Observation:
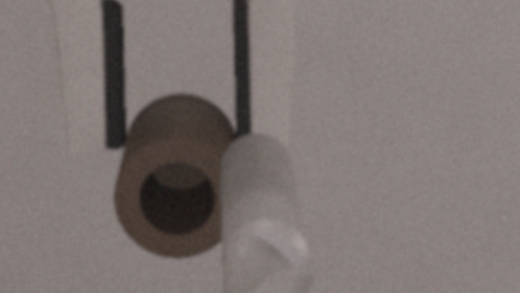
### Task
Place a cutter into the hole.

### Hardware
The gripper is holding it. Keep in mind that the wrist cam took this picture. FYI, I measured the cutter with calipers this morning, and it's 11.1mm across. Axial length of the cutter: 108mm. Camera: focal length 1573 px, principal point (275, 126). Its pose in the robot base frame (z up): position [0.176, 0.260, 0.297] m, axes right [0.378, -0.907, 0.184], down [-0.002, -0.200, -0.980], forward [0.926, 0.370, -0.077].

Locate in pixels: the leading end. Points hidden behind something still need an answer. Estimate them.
(256, 166)

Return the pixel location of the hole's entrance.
(177, 198)

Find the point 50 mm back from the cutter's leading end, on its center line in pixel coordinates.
(266, 268)

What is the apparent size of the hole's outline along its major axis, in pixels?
76 px

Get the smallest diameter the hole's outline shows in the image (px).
73 px

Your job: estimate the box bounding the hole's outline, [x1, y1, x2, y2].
[139, 162, 215, 235]

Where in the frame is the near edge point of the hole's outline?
(176, 162)

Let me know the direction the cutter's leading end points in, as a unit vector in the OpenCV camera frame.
[-0.04, -0.23, 0.97]

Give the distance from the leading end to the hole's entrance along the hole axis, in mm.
0.4 mm

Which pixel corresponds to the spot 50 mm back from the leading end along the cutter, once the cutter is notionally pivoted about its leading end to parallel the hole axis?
(266, 268)

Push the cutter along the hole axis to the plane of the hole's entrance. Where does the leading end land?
(256, 166)

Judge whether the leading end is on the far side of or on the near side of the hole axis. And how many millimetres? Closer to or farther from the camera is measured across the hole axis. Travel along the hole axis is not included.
near side, 5.2 mm

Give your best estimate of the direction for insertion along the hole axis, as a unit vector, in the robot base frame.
[0.89, 0.44, 0.14]

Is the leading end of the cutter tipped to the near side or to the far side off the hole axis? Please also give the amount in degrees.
0.0°

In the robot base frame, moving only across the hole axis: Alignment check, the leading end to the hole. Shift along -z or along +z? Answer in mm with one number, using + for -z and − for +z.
7.3
